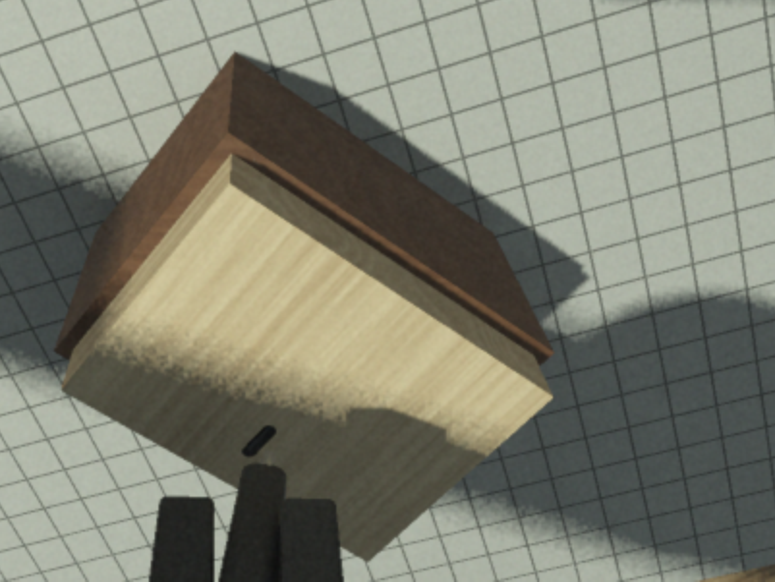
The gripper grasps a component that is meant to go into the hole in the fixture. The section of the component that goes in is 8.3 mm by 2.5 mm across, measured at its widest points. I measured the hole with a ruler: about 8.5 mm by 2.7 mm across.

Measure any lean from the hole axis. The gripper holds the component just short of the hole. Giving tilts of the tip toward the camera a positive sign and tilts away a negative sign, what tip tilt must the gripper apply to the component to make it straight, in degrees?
+5°
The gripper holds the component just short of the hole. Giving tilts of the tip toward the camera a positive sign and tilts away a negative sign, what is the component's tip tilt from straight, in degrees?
-5°
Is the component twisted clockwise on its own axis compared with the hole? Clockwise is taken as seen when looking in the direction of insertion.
No
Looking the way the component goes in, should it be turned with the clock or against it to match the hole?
With it
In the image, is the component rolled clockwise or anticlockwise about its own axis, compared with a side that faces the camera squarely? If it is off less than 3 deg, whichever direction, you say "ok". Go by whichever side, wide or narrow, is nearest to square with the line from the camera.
Anticlockwise
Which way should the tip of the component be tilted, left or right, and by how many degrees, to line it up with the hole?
Left, 8 degrees
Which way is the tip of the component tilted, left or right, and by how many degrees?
Right, 8 degrees
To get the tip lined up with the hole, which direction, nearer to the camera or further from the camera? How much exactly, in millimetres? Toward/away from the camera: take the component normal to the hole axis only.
Further, 0.5 mm
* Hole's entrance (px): [259, 441]
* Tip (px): [268, 470]
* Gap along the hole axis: 7.0 mm
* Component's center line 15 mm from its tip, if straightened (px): [270, 546]
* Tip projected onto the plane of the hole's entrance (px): [268, 439]
